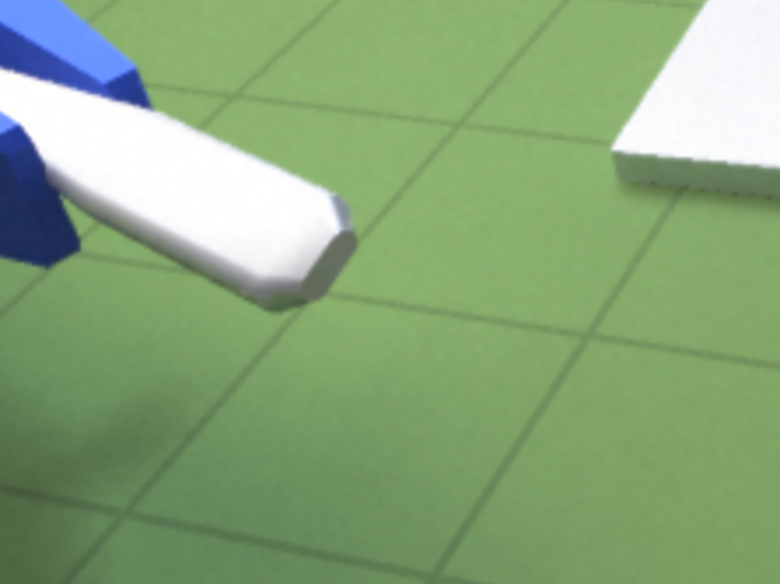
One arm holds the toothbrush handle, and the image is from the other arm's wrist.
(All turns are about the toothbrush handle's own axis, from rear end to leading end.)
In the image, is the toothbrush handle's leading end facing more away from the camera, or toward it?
Toward
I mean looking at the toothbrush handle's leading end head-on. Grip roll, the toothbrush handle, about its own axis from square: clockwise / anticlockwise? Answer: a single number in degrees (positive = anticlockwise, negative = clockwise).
28.0
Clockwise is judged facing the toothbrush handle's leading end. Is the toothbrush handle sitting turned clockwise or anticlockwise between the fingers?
Anticlockwise
